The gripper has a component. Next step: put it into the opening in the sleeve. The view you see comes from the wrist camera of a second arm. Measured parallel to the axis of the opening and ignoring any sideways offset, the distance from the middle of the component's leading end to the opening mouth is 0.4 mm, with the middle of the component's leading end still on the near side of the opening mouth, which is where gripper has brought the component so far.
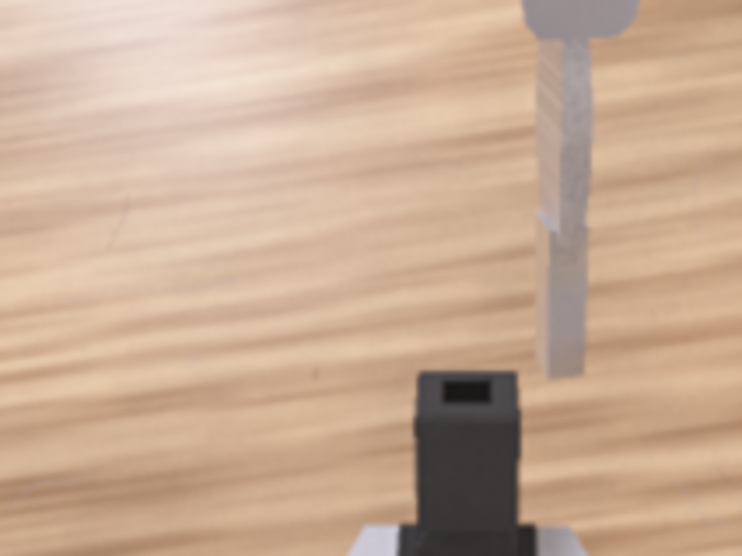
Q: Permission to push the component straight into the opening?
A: No. Tilt the component's tail end 5° away from the viewer, pivoting on its leading end. Turn it 11° clockwise, as seen from its tail end. Shift the component 7.3 mm to the left and 4.2 mm toward the viewer. Then slide it straight in.

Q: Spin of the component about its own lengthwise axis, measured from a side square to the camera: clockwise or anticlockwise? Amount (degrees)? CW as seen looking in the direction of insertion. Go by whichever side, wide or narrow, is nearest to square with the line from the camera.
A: Hard to tell from this view: probably between 8° clockwise and 24° anticlockwise. I'd look again from closer, or from another side.

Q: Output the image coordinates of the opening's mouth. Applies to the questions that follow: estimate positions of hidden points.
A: (467, 390)

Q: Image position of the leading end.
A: (559, 367)

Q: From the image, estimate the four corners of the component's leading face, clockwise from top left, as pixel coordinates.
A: (535, 358), (571, 353), (584, 376), (547, 381)

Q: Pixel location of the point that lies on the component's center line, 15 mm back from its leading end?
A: (562, 178)

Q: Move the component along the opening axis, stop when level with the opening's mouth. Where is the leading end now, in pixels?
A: (559, 371)

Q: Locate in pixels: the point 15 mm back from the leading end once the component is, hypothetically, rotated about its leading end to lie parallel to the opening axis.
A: (568, 173)
